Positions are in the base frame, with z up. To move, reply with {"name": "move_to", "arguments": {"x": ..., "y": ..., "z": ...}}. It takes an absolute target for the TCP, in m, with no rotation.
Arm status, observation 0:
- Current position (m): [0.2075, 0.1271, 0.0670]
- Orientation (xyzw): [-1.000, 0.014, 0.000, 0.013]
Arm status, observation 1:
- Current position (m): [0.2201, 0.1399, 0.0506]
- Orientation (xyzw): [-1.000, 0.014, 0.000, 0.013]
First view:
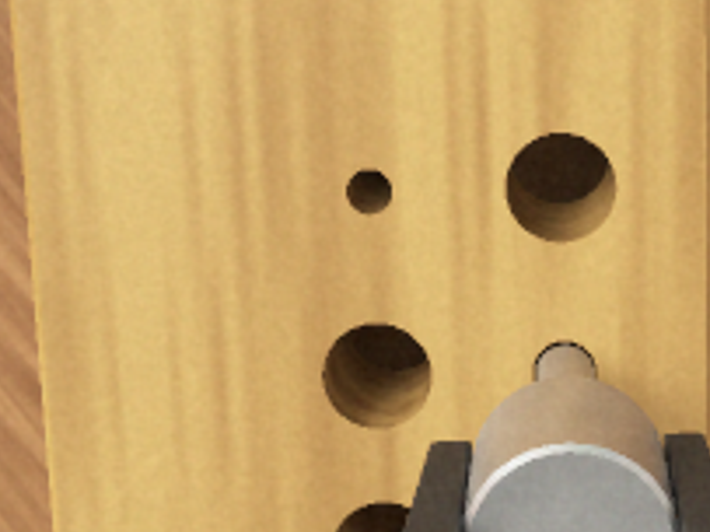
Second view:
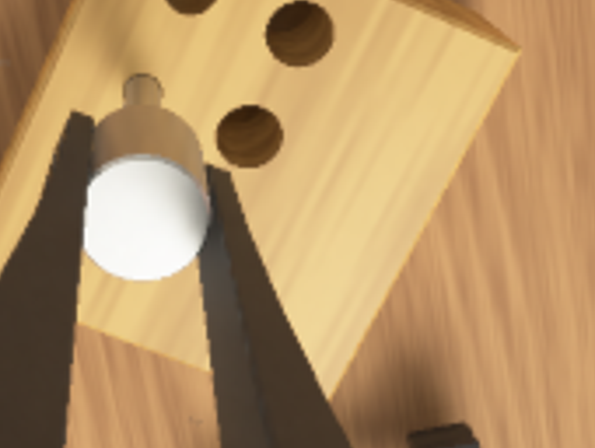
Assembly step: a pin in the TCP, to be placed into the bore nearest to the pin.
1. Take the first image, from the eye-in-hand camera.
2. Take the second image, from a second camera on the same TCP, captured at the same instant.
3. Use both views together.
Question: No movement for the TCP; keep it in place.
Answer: {"name": "move_to", "arguments": {"x": 0.2201, "y": 0.1399, "z": 0.0506}}
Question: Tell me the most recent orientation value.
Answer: [-1.000, 0.014, 0.000, 0.013]
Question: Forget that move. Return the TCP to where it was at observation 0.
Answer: {"name": "move_to", "arguments": {"x": 0.2075, "y": 0.1271, "z": 0.0670}}
